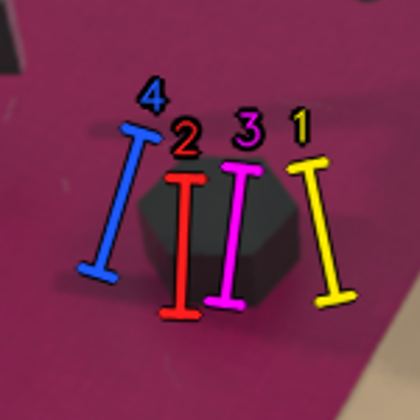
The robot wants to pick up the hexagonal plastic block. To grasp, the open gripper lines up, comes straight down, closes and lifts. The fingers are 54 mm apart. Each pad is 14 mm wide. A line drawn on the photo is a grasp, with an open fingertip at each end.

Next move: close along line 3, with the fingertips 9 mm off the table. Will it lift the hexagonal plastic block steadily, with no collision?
Yes
